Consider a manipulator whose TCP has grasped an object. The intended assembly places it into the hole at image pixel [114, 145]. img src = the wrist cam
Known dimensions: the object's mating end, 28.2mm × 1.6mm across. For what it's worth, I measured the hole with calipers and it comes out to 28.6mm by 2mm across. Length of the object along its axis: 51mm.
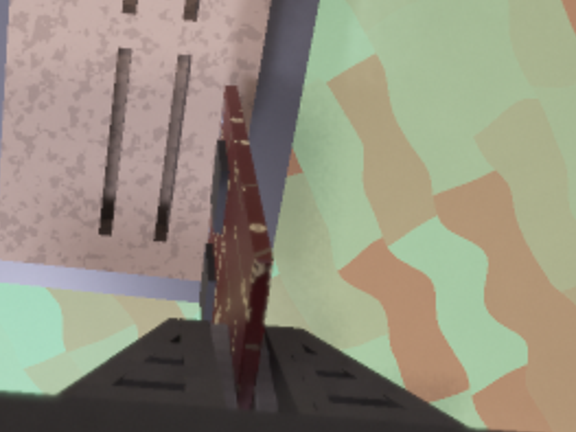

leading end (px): (219,185)
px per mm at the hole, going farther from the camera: 6.6
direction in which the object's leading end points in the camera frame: [0.04, -0.42, 0.91]
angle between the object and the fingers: 1.9 degrees
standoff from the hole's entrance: 9.4 mm
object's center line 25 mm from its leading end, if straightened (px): (233,269)
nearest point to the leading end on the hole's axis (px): (112,169)
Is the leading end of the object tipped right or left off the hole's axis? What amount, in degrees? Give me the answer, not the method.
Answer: 1.1 degrees right
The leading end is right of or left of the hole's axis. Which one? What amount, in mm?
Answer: 14.3 mm right
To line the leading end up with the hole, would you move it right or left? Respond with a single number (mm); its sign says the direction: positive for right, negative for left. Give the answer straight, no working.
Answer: -14.3
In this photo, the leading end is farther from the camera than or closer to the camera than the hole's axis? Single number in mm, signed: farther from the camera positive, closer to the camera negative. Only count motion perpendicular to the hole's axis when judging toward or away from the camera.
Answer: 3.0
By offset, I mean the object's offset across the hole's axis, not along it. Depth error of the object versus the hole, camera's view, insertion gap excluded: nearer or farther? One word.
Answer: farther
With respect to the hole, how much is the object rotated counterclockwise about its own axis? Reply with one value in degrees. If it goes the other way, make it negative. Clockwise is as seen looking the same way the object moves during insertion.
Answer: 2.3
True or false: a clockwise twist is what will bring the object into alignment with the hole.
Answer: True
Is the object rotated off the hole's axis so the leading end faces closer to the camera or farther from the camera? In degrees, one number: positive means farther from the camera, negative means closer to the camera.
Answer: 0.2
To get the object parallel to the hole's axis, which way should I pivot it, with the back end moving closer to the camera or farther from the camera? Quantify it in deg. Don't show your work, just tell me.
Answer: 0.2 degrees farther
